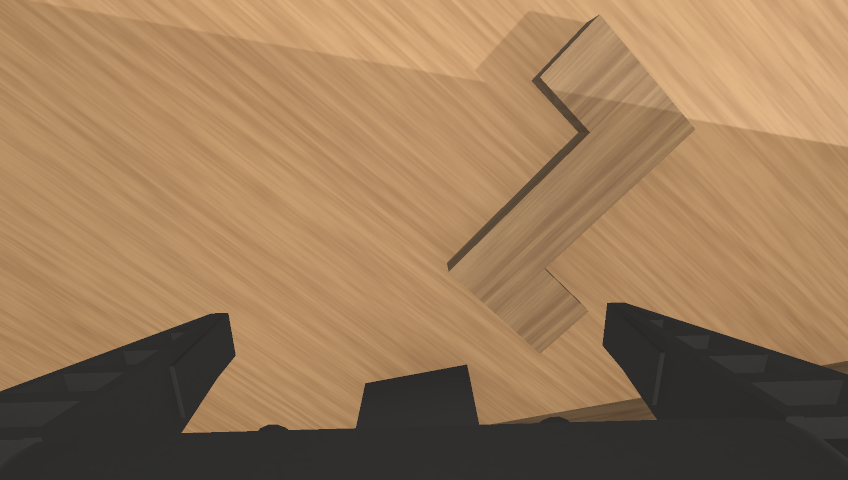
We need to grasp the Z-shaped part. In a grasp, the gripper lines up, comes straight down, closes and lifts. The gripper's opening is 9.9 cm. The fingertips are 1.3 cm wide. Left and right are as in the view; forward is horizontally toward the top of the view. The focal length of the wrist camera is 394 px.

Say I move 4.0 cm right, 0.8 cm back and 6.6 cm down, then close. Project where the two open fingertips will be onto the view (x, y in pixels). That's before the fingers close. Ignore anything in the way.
(397, 274) and (625, 268)

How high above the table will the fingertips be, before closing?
0.8 cm

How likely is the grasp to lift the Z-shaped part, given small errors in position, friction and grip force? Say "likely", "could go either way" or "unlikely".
likely

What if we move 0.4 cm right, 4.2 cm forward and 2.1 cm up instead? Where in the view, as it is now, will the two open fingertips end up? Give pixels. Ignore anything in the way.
(174, 190) and (705, 177)

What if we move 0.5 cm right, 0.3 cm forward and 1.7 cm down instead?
(272, 296) and (594, 287)
